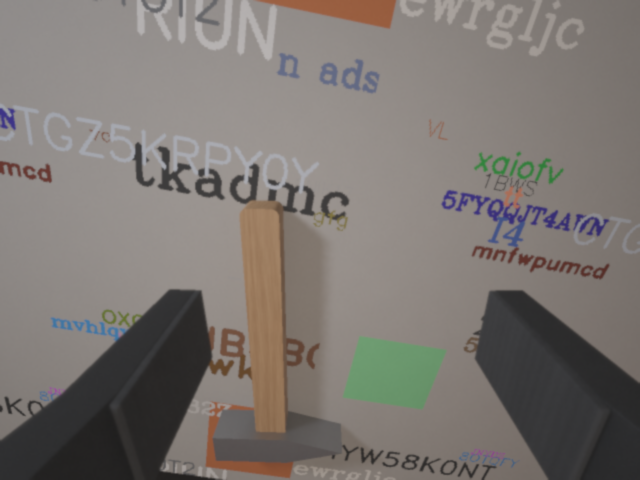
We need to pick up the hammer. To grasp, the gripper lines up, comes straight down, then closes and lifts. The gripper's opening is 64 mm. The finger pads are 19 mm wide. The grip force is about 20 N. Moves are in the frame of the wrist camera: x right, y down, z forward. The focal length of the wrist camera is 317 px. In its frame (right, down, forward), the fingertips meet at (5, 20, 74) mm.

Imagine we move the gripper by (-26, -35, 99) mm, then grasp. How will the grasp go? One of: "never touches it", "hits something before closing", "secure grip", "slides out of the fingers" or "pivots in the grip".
pivots in the grip
